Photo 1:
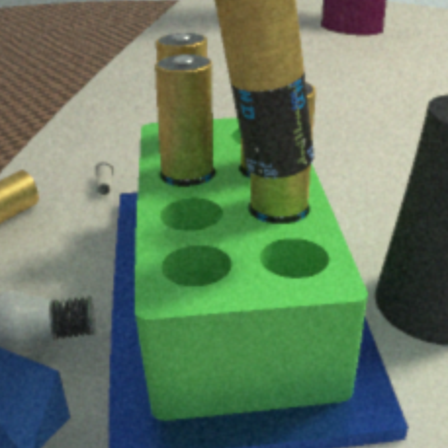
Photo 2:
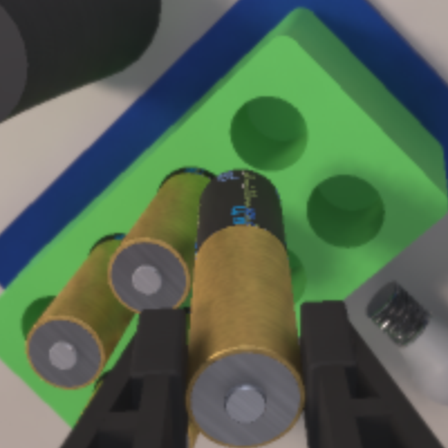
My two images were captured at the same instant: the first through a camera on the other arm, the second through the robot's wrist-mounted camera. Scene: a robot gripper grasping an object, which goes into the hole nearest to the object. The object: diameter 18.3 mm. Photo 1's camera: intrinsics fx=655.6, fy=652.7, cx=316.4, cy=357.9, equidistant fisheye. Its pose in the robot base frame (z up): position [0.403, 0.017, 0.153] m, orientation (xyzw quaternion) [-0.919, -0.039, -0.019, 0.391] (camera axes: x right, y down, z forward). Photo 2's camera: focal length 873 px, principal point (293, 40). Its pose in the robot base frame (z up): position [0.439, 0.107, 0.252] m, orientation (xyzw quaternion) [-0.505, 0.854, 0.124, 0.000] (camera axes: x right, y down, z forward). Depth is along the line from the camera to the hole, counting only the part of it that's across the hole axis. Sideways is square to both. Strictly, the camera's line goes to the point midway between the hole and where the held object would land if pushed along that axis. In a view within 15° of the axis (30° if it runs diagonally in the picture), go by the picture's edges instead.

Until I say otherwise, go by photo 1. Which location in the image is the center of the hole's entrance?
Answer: (294, 257)
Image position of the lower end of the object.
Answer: (280, 159)
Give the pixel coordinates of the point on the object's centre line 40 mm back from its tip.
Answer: (259, 23)
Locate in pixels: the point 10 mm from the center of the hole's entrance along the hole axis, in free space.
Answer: (296, 228)
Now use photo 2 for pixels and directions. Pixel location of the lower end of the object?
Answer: (240, 206)
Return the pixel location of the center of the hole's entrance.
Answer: (268, 134)
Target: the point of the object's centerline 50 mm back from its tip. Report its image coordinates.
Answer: (243, 340)
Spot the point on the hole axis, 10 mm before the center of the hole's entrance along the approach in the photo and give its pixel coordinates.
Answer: (262, 147)
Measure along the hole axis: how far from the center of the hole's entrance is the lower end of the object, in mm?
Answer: 27.9 mm
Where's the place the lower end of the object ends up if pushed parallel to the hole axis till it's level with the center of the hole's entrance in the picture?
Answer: (260, 162)
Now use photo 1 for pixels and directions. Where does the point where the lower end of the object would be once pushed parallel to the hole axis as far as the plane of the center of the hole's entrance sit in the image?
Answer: (277, 244)
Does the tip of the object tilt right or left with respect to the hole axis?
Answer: Right
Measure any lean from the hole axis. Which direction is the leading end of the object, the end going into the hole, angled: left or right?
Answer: right
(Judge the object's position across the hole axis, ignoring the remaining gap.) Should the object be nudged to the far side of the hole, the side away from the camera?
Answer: No
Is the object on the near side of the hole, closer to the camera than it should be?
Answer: No
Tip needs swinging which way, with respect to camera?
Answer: Toward the camera.
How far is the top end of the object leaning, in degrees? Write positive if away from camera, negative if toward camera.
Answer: -8°
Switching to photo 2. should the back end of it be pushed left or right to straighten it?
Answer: left
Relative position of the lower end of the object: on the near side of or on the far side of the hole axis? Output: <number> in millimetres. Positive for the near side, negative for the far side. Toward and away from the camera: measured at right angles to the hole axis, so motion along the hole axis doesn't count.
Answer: -7.9
